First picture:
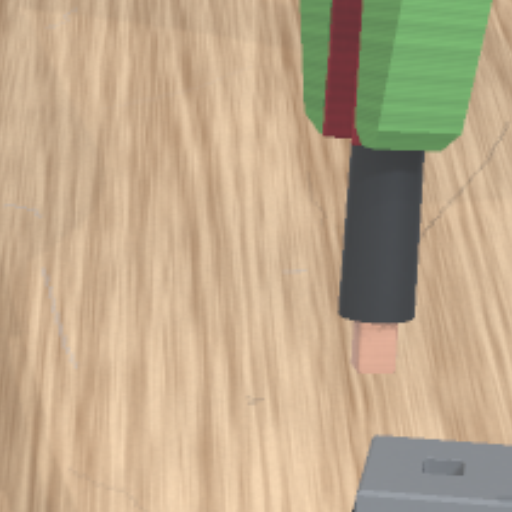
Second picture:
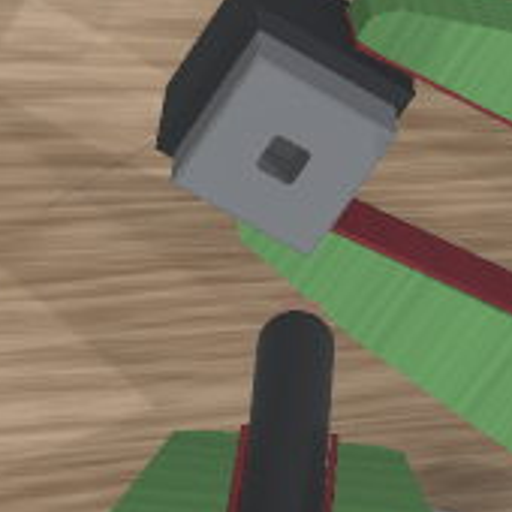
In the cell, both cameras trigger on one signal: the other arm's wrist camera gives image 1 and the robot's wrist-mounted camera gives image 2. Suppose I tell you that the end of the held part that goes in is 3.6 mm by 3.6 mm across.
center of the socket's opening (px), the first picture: (443, 466)
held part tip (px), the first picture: (372, 368)
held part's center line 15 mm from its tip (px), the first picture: (383, 212)
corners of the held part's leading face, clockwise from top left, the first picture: (350, 363), (386, 363), (395, 373), (358, 374)
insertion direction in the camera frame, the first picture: [-0.07, 0.99, 0.14]
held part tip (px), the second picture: (298, 314)
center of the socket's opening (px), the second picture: (283, 160)
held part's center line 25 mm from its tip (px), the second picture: (284, 486)
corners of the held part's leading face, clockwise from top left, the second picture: (283, 293), (322, 302), (313, 335), (274, 327)
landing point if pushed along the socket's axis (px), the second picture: (299, 247)
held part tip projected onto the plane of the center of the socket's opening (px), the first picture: (365, 485)
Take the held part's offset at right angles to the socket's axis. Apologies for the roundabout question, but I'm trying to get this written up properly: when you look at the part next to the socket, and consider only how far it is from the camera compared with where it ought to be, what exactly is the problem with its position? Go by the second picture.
It's too far from the camera
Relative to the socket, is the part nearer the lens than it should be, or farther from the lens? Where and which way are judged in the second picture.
Farther
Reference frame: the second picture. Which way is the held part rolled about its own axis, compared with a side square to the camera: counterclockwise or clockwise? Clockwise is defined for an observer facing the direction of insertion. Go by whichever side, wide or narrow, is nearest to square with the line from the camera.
clockwise
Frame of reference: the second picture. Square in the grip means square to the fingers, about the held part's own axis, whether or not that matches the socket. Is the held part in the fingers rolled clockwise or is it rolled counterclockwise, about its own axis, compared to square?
clockwise
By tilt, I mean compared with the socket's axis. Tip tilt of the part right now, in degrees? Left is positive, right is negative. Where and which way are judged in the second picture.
-2°
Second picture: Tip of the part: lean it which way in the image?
Left
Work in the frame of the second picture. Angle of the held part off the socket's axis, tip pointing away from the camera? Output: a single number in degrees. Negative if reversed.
1
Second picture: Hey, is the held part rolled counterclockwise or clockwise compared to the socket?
counterclockwise
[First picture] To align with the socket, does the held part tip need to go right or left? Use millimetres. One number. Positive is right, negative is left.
8
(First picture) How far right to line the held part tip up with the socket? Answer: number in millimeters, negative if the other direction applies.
8
